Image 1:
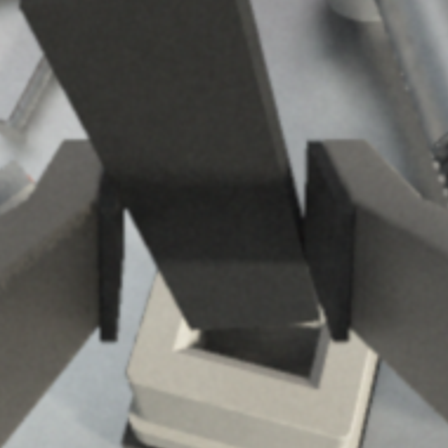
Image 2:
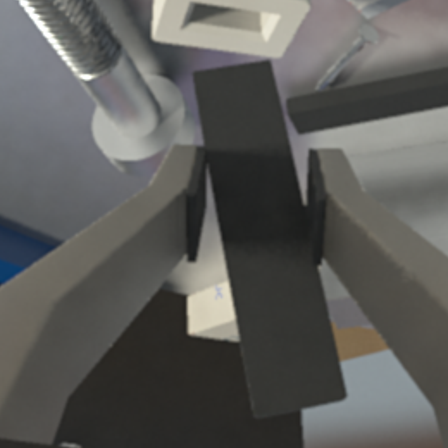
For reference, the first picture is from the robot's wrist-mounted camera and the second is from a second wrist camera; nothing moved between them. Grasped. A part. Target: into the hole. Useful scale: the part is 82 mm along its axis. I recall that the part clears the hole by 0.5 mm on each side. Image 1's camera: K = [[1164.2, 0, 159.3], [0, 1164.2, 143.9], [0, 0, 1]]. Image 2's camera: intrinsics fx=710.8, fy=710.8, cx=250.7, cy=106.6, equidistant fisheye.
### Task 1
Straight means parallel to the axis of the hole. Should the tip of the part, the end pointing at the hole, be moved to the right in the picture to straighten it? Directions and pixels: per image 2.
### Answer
Yes
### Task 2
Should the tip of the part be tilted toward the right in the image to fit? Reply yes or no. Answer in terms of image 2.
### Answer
yes
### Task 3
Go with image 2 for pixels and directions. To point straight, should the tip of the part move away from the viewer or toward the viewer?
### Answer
away
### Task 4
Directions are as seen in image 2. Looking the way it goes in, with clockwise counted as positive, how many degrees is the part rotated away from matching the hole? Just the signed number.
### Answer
-16
